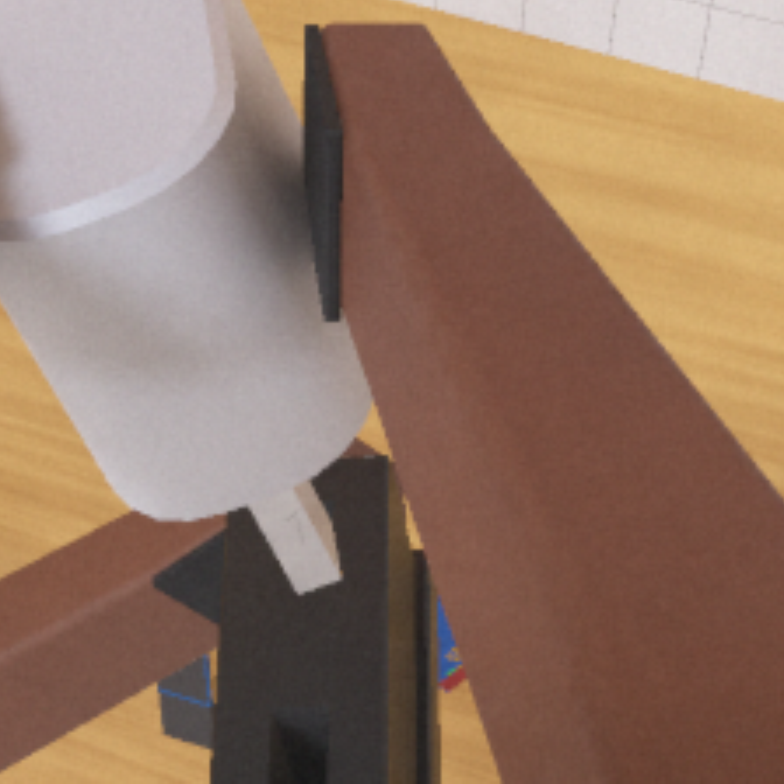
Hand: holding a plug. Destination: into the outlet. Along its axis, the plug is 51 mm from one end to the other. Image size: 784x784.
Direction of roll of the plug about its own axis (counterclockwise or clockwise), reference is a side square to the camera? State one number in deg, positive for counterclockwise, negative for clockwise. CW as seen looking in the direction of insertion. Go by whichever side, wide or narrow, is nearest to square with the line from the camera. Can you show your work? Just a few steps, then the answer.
Across its tip, its midline runs from (279, 474) to (321, 459)
Square to the camera, that would run from (281, 477) to (319, 456)
So it's rolled about 14° clockwise
Answer: -14

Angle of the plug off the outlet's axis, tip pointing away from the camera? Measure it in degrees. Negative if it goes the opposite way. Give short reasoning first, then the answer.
If it were straight, the plug would be seen about 38° from end-on
It's seen about 45° from end-on
Its rear end leans 45 - 38 = 7° away from the camera, so its tip points toward the camera
Answer: -7

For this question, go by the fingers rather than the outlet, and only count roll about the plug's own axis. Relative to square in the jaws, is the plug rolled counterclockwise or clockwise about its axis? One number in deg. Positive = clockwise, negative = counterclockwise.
-4

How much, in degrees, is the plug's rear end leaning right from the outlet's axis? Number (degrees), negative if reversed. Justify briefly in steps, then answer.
Tip at (300, 466)
50 mm back along its center line: (81, 56)
If it were straight, that would be at (188, 68)
The difference has a component of 99.1 px left
At about 12.81 px/mm, that's 99.1 / 12.81 = 7.7 mm
Its rear end leans asin(7.7 / 50) = 9° that way, so its tip points right
Answer: -9

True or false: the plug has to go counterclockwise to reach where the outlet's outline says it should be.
False.

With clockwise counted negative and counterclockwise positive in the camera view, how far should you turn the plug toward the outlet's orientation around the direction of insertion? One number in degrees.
-11°

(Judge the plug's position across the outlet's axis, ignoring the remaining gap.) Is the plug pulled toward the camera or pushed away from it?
pushed

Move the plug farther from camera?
No

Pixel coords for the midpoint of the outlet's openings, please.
(302, 637)

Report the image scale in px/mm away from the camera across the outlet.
9.4

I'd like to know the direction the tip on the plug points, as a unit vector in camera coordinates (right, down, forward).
[0.37, 0.79, 0.49]

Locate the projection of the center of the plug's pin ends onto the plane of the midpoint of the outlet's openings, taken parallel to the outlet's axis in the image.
(336, 593)

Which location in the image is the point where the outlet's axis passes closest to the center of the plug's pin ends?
(263, 510)
